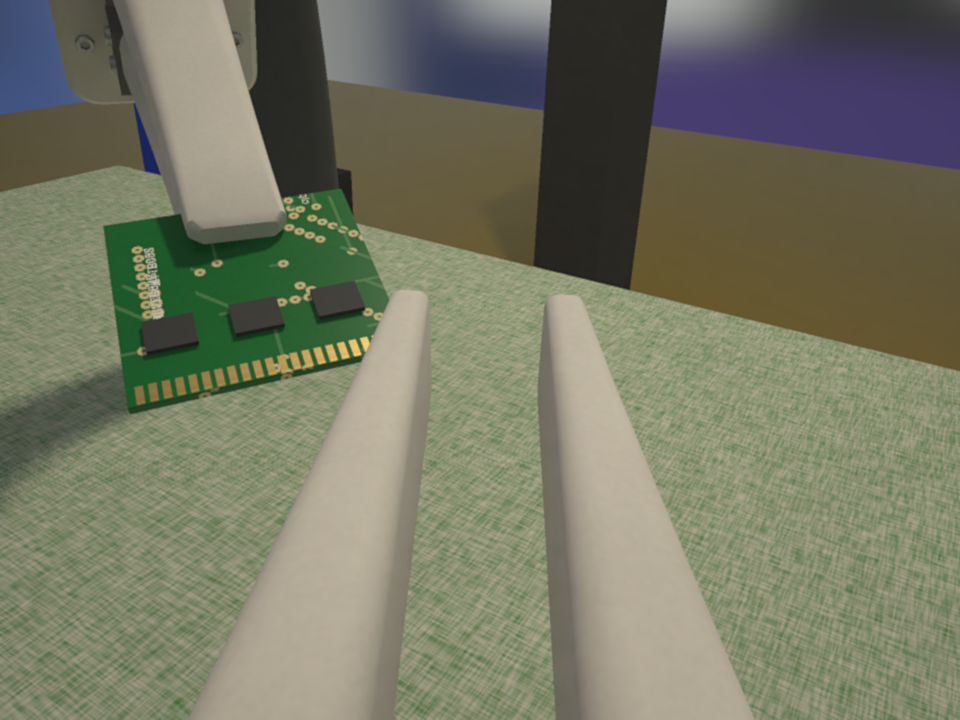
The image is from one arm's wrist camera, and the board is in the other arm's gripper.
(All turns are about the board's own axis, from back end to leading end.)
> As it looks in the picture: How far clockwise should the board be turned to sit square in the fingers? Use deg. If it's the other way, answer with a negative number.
5

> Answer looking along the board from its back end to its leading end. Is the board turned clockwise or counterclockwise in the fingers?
clockwise

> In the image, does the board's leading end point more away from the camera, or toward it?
toward
